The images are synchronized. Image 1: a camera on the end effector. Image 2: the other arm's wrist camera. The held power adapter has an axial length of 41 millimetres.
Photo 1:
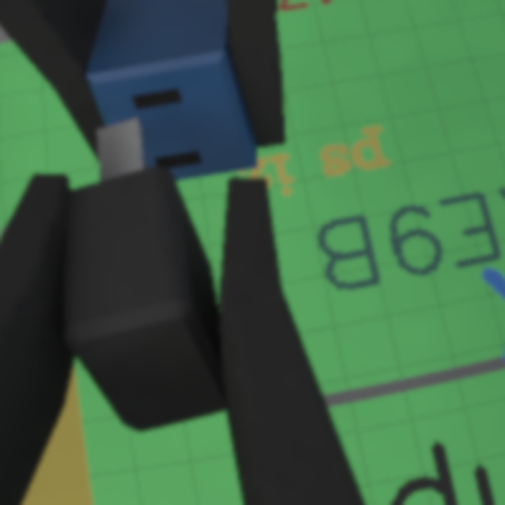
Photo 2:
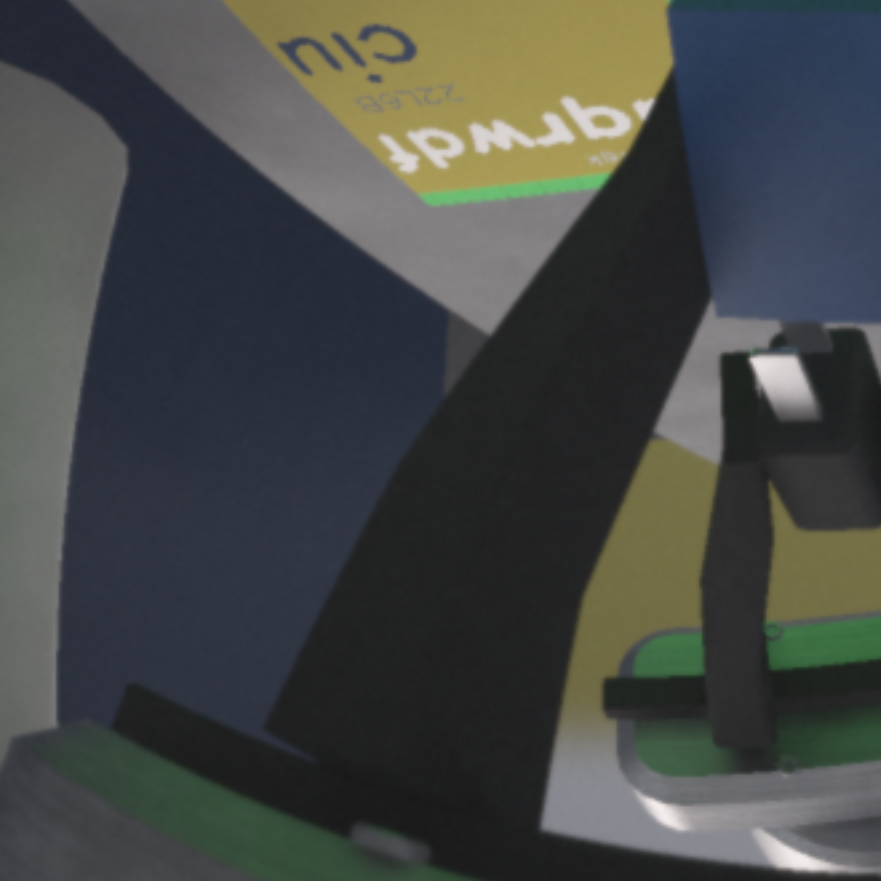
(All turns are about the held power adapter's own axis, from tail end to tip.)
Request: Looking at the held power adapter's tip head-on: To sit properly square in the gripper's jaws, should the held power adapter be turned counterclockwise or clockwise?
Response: counterclockwise
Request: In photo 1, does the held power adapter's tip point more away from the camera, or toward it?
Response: away
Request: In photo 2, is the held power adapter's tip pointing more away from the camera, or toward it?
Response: toward
